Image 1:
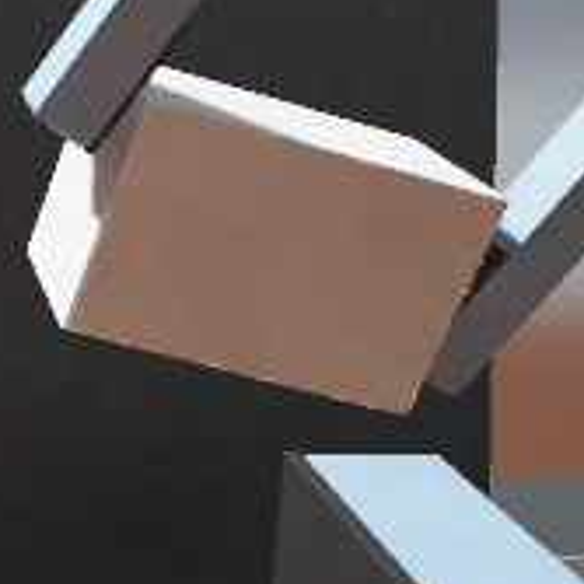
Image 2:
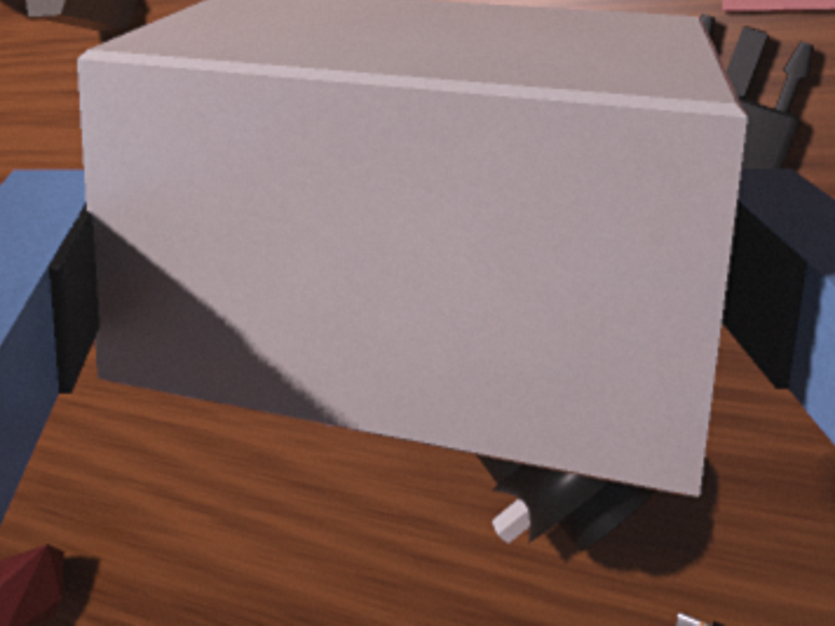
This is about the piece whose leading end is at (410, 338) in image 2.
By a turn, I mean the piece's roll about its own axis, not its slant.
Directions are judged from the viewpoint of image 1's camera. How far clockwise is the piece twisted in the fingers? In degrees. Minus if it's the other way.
-18
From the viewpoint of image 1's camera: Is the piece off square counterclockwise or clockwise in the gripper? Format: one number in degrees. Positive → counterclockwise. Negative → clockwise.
18
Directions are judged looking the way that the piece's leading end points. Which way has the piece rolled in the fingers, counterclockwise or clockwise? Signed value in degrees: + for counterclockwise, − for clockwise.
-18
